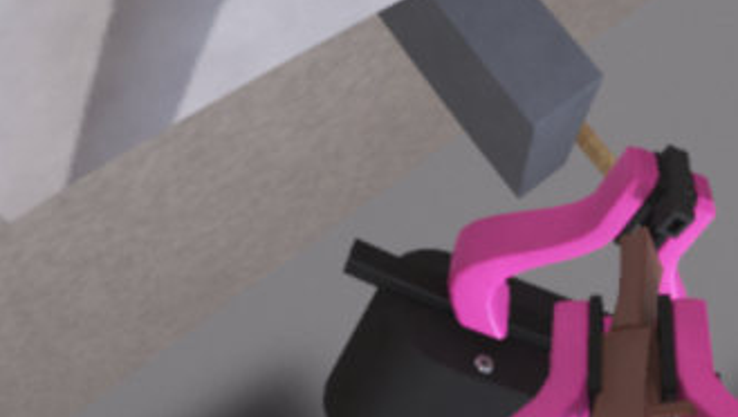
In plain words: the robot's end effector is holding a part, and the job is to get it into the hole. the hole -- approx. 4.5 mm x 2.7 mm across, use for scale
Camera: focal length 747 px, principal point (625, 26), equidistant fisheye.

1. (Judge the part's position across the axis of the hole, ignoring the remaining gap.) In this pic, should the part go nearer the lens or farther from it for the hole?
Farther
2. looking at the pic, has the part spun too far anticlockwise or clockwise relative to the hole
anticlockwise
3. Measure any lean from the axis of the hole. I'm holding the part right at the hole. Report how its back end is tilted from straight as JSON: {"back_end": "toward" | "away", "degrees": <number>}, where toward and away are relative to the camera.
{"back_end": "toward", "degrees": 2.7}
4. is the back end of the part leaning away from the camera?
no
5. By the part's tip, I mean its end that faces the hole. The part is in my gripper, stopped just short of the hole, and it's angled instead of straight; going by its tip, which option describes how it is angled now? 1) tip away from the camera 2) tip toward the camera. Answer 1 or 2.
1
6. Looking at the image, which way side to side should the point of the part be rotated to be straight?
Left
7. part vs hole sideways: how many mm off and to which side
6.8 mm, left
